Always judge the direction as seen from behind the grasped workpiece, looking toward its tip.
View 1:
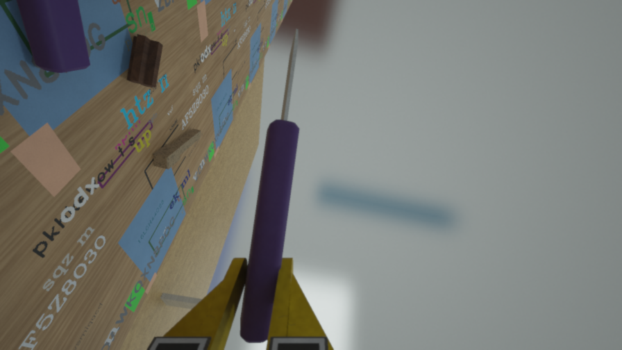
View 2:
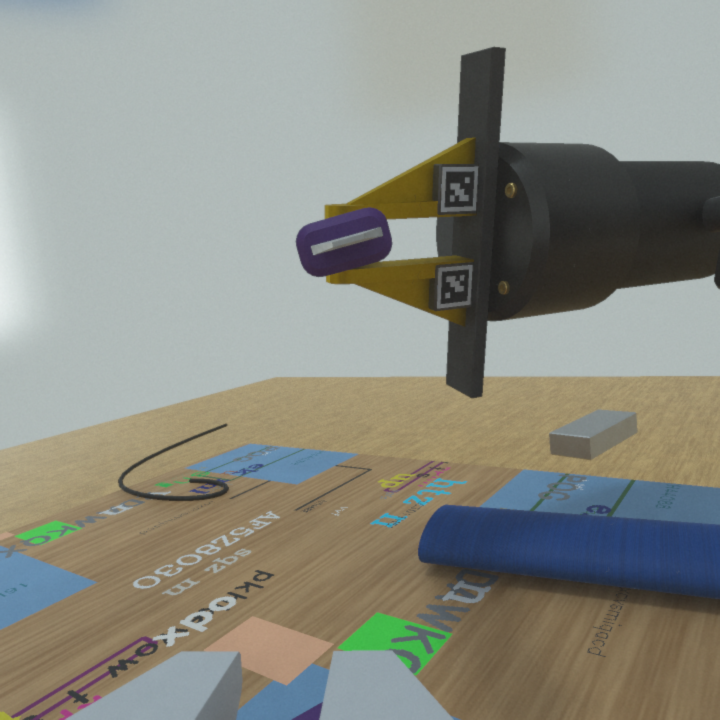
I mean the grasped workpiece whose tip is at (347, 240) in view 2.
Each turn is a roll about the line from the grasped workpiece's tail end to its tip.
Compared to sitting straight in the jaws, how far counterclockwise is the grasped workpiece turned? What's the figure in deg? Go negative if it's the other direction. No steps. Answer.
-15
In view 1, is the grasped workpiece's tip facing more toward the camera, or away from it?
away
